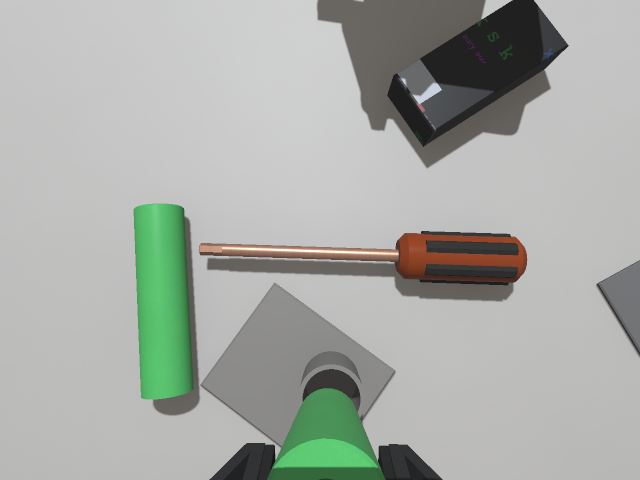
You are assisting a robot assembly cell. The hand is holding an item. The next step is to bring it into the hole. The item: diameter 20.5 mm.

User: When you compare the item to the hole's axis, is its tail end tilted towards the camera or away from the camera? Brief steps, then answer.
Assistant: If it were straight, the item would be seen about 18° from end-on
It's seen about 10° from end-on
Its tail end leans 18 - 10 = 8° towards the camera, so its tip points away from the camera
Answer: towards
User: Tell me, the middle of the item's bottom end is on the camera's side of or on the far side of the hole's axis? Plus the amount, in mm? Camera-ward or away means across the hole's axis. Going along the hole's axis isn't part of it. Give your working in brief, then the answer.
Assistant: Tip at (327, 420), hole at (331, 398)
Gap along the axis ≈ 8.4 mm
Pushed straight in, it lands at (327, 412)
Its miss has a component of 13.6 px away from the camera
Scale that way ≈ 2.89 px/mm
Offset = 13.6 / 2.89 = 4.7 mm
Answer: 4.7 mm to the far side
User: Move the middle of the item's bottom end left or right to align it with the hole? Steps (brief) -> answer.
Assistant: Tip at (327, 420), hole at (331, 398)
Gap along the axis ≈ 8.4 mm
Pushed straight in, it lands at (327, 412)
Its miss has a component of 4.0 px left
Scale that way ≈ 2.79 px/mm
Offset = 4.0 / 2.79 = 1.4 mm
Answer: right
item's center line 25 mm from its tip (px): (327, 436)
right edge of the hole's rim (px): (360, 398)
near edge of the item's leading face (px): (327, 388)
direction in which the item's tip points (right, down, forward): [0.02, 0.25, 0.97]
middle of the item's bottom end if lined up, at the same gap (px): (331, 405)
